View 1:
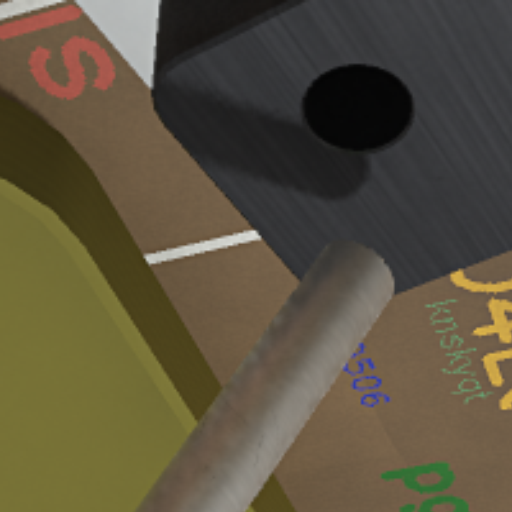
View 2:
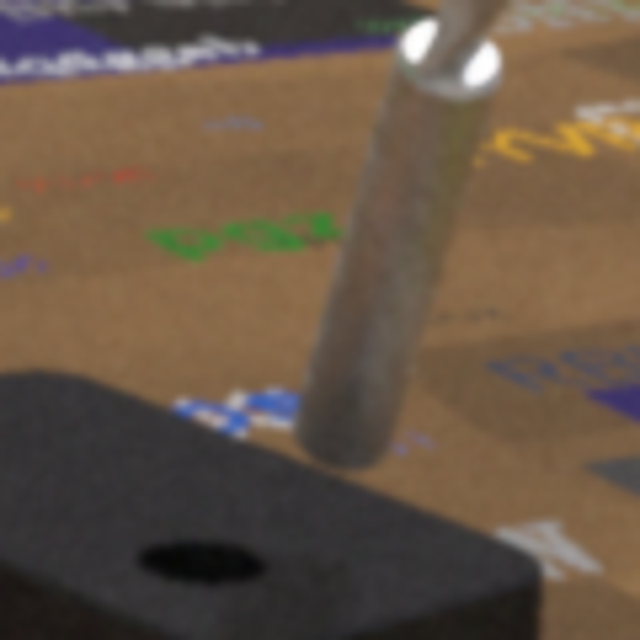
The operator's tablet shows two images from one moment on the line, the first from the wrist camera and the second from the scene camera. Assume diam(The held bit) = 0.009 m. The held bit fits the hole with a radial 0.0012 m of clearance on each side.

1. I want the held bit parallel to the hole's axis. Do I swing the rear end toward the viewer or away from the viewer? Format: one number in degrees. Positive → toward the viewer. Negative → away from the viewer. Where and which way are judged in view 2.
-27
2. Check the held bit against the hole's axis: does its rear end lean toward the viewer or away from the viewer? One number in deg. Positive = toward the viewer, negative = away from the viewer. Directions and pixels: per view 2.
+27
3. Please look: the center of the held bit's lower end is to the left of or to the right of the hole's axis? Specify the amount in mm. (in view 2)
right, 11.3 mm
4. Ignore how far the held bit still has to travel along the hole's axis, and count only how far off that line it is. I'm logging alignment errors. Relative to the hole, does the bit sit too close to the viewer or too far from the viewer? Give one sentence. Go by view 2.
It sits too far from the viewer.
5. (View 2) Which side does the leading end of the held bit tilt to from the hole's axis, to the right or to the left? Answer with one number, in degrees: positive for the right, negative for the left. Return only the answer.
-8
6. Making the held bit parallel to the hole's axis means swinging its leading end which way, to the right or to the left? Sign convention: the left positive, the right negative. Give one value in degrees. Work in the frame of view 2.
-8
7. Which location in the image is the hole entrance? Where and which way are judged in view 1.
[357, 111]
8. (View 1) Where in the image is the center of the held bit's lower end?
[362, 266]
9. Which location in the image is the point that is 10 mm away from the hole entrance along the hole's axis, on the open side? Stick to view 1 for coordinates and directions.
[357, 180]
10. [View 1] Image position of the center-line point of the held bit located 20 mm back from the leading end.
[271, 396]
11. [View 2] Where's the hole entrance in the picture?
[201, 561]
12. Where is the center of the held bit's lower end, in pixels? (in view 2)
[339, 440]
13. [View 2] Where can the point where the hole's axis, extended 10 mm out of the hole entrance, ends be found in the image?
[208, 451]
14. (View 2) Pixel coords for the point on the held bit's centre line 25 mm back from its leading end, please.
[398, 237]
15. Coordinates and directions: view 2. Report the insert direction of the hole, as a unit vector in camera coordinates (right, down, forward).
[-0.06, 0.98, 0.17]
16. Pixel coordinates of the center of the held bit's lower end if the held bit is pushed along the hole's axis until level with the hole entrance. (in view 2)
[331, 556]
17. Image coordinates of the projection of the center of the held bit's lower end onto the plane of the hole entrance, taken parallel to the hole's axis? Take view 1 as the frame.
[362, 195]
